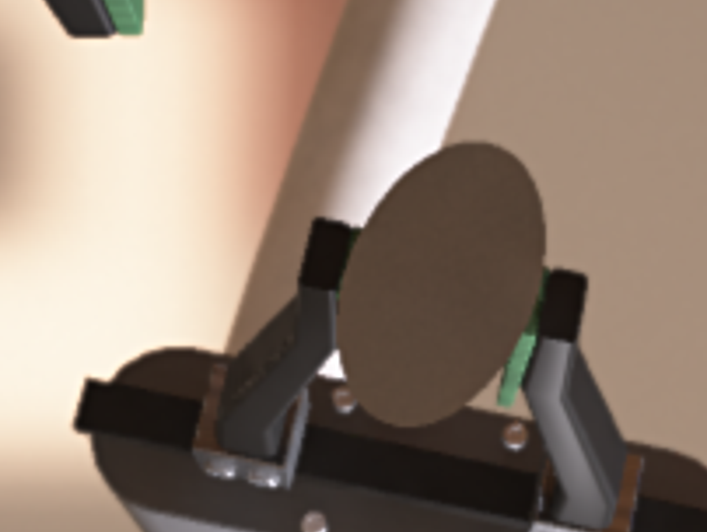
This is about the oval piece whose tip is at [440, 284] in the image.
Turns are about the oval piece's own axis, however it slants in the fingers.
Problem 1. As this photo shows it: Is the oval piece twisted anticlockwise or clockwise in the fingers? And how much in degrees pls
clockwise, 11°
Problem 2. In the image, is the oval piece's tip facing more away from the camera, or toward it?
toward
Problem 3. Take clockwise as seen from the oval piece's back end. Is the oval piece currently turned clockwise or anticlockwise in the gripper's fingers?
anticlockwise
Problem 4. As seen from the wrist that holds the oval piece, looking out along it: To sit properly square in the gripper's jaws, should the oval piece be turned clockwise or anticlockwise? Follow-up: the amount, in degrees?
clockwise, 11°
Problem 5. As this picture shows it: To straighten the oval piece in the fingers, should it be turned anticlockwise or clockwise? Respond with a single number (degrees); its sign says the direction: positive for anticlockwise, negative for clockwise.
11
